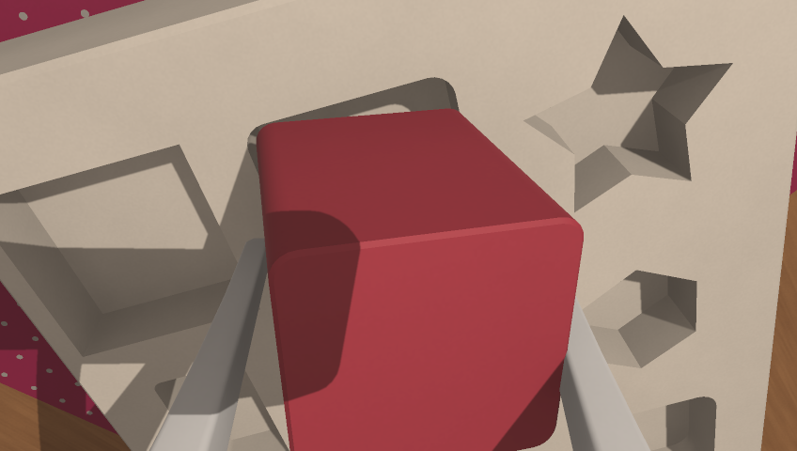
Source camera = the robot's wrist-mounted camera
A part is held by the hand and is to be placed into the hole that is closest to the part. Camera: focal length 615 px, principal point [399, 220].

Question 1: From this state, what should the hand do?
Swing the part's back end 8° to the left and 4° away from the viewer, pivoting on its leading end. Twist it 14° anticlockwise, as seen from its back end. Shift the part 2.1 mm to the right. Then push it straight in.

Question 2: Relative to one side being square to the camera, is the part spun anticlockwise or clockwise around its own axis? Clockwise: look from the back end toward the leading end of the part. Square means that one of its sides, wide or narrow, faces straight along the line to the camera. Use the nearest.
Clockwise

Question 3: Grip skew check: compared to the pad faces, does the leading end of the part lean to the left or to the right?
Left

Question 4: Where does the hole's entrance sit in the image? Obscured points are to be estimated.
[373, 193]

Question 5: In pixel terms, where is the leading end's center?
[366, 210]

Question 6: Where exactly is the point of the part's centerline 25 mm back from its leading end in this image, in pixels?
[391, 266]

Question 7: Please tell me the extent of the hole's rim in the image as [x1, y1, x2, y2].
[239, 71, 487, 294]

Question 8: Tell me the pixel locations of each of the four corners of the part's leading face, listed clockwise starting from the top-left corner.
[257, 126], [462, 109], [455, 278], [278, 303]

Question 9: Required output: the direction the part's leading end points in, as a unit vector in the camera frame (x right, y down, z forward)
[-0.23, -0.45, 0.86]

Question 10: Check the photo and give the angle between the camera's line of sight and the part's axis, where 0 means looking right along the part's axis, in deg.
28

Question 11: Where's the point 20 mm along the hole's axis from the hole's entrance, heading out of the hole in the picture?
[380, 239]

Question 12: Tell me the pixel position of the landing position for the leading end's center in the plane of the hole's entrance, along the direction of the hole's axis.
[364, 195]

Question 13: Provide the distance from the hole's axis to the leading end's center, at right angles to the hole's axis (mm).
2.1
